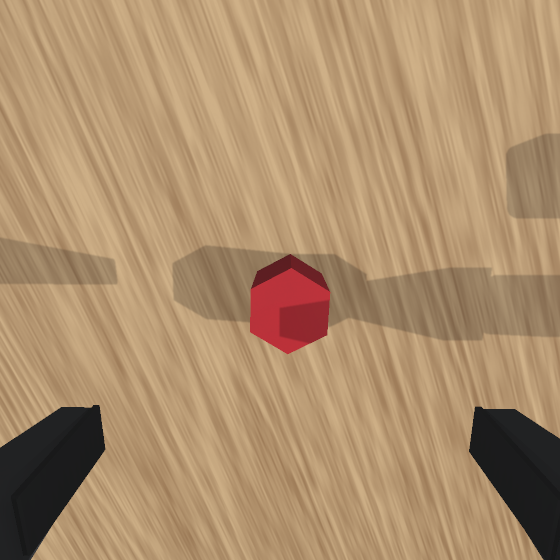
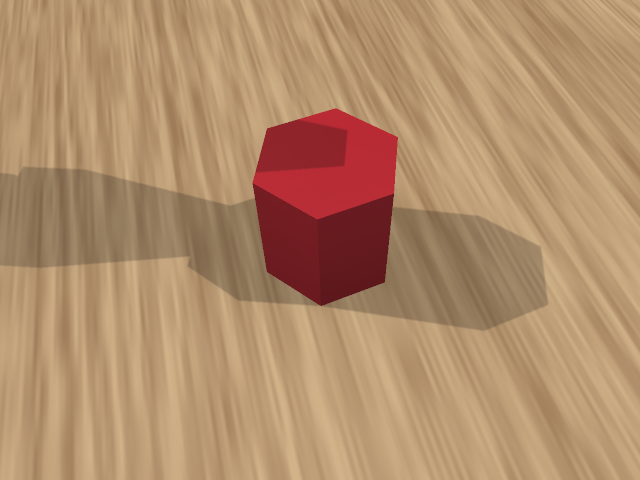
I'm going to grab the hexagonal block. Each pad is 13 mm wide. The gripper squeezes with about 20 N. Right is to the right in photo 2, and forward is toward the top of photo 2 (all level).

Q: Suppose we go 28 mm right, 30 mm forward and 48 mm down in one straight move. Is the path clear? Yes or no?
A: Yes
